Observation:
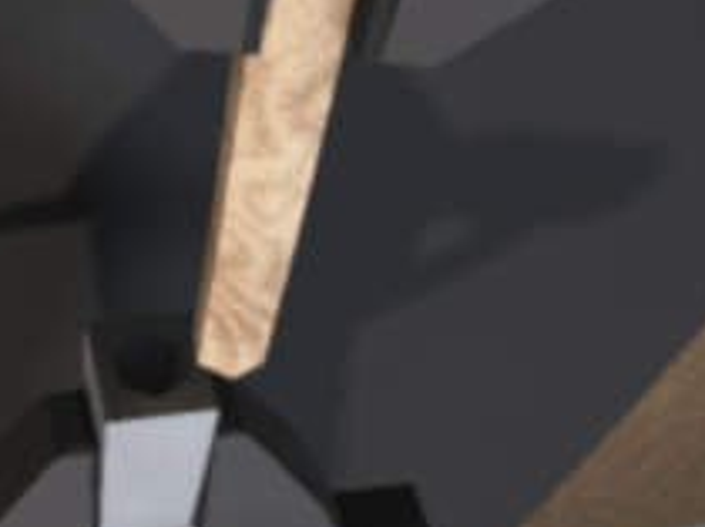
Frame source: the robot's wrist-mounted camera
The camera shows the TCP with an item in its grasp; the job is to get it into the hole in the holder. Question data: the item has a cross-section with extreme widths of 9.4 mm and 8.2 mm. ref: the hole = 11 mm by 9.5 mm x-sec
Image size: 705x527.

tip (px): (227, 348)
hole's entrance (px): (150, 364)
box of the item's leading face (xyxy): [194, 321, 261, 377]
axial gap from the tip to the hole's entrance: 7.5 mm
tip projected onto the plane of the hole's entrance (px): (220, 380)
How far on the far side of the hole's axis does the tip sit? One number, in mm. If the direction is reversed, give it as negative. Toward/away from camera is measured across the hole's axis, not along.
-0.4
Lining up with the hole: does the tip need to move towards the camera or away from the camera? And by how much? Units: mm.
away, 0.4 mm
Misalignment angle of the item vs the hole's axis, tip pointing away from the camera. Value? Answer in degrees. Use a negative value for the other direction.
-1
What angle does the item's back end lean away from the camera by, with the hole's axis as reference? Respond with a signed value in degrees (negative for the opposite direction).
1
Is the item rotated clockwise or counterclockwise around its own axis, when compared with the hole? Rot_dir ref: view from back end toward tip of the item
clockwise
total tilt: 1 degree
